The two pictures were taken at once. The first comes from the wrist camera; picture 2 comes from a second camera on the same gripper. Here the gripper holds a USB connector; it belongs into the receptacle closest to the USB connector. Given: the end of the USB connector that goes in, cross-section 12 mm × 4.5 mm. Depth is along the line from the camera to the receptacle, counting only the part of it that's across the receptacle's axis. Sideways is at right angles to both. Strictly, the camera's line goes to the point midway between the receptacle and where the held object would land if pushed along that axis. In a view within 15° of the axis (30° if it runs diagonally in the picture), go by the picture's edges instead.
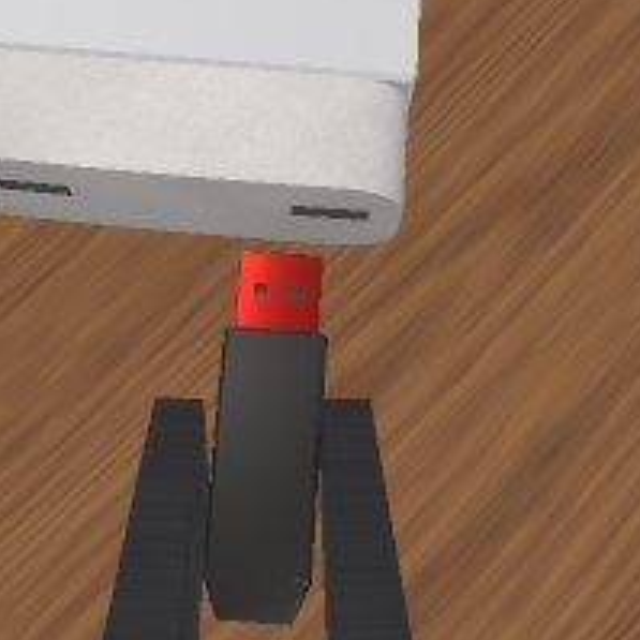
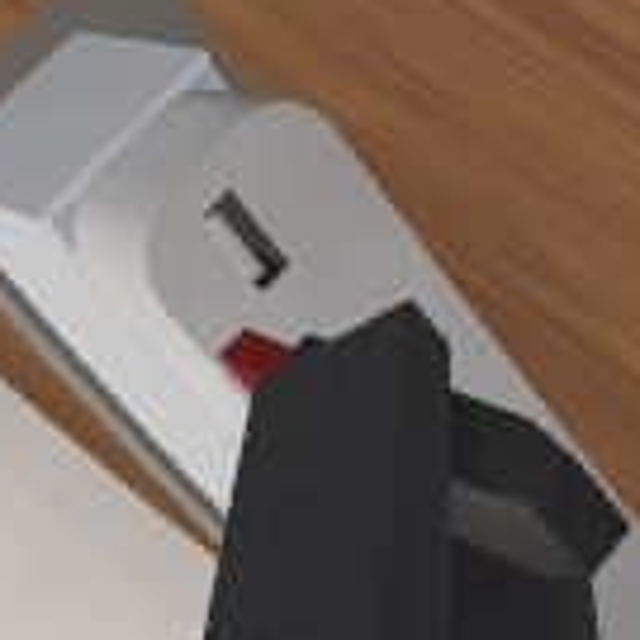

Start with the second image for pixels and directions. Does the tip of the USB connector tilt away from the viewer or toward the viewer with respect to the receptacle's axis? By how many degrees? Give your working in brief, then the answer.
If it were straight, the USB connector would be seen about 34° from end-on
It's seen about 34° from end-on
Its rear end leans 34 - 34 = 0°
Final answer: 0 degrees
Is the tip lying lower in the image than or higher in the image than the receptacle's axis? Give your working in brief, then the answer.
Tip at [261, 376], receptacle at [246, 241]
Gap along the axis ≈ 11.3 mm
Pushed straight in, it lands at [209, 355]
Its miss has a component of 119.4 px toward the bottom of the picture
Scale that way ≈ 8.66 px/mm
Offset = 119.4 / 8.66 = 13.8 mm
Final answer: Lower
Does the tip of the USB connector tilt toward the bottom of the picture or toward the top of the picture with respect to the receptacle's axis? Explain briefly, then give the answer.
Tip at [261, 376]
50 mm back along its center line: [558, 508]
If it were straight, that would be at [569, 495]
The difference has a component of 15.2 px toward the bottom of the picture
At about 11.42 px/mm, that's 15.2 / 11.42 = 1.3 mm
Its rear end leans asin(1.3 / 50) = 1° that way, so its tip points toward the top of the picture
Final answer: Up
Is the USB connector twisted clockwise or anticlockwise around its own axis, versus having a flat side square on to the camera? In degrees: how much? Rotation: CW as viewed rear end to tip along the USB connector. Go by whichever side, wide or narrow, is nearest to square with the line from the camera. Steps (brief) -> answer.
Across its tip, its midline runs from [248, 391] to [275, 362]
Square to the camera, that would run from [253, 395] to [270, 358]
So it's rolled about 21° clockwise
Final answer: Clockwise, 21 degrees
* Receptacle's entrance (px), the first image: [329, 213]
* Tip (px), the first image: [282, 257]
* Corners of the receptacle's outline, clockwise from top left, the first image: [291, 205], [369, 211], [367, 220], [291, 215]
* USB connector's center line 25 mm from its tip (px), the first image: [269, 423]
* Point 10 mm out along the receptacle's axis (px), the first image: [325, 273]
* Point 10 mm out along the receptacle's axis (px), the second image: [293, 255]
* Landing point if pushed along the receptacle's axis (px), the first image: [288, 185]
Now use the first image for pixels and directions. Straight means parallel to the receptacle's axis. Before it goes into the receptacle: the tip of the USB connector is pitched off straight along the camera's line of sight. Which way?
Away from the lens
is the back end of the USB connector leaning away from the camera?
no
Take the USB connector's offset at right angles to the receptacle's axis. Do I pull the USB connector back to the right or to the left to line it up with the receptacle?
right
